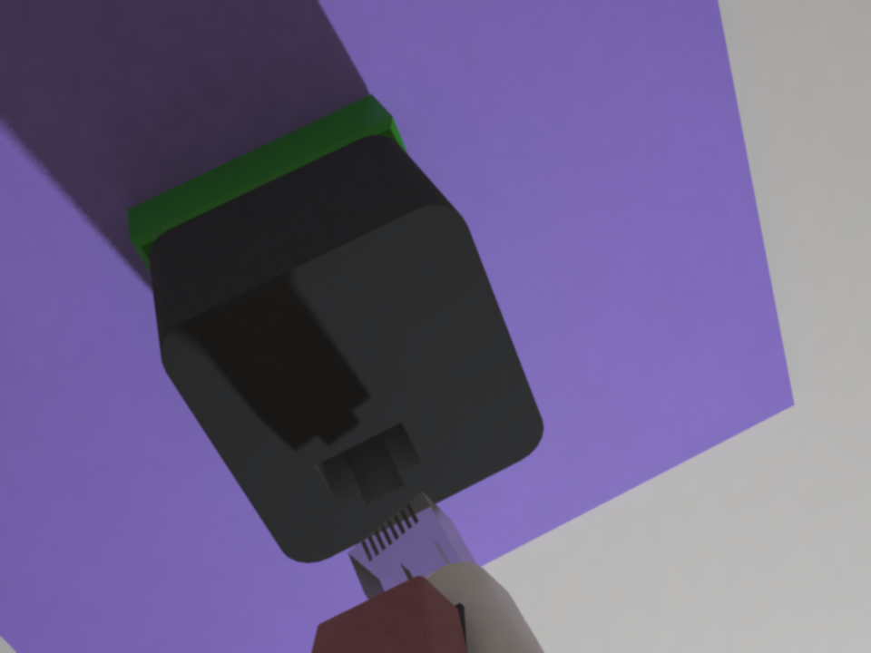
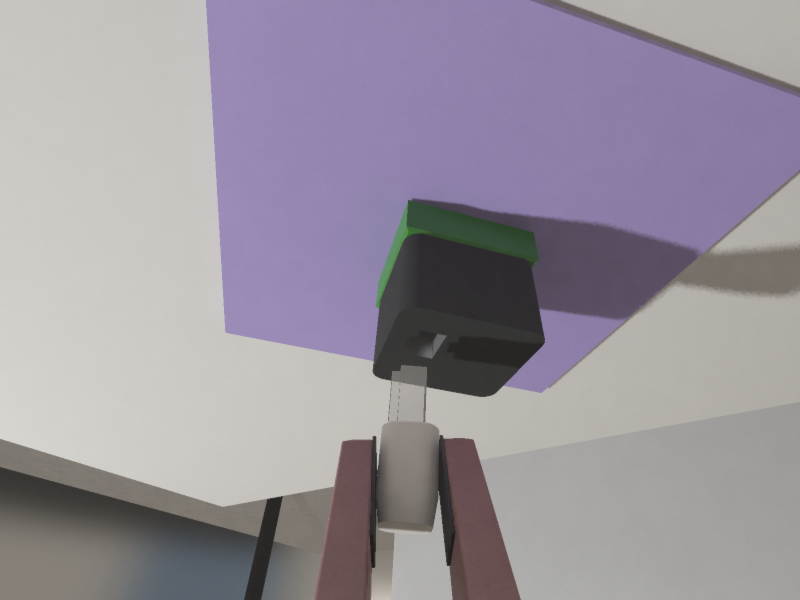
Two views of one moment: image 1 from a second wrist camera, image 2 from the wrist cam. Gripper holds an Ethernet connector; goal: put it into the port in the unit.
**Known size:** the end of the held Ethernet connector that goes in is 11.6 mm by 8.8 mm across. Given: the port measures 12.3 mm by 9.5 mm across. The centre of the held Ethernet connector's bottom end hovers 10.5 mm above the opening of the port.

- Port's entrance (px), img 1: (368, 463)
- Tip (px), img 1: (399, 534)
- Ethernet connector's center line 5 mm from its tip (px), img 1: (412, 560)
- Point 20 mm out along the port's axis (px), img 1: (411, 567)
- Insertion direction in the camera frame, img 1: [-0.30, -0.46, 0.84]
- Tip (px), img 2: (413, 375)
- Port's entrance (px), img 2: (426, 345)
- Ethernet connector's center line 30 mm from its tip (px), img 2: (406, 498)
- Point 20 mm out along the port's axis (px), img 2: (425, 412)
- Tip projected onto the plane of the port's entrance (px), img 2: (414, 342)
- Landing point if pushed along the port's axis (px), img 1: (378, 483)
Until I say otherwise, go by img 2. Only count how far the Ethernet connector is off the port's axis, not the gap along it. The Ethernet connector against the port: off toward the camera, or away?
toward the camera
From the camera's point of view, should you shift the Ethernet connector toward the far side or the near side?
The far side
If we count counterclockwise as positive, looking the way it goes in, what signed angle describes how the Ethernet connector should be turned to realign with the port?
-15°
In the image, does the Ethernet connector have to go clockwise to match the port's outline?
Yes.
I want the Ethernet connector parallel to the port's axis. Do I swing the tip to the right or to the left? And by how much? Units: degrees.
Left, 1°
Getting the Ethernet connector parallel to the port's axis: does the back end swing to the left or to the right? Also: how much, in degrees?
Right, 1°
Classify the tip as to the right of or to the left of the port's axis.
Left
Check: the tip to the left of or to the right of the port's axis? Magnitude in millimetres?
Left, 3 mm
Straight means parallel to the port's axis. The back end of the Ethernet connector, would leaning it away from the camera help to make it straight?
No
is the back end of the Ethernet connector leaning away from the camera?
yes
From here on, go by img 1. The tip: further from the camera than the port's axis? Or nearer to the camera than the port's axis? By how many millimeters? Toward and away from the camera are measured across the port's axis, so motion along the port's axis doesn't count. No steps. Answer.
Further, 4 mm
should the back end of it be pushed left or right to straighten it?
left
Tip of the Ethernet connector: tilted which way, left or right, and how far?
2° to the left
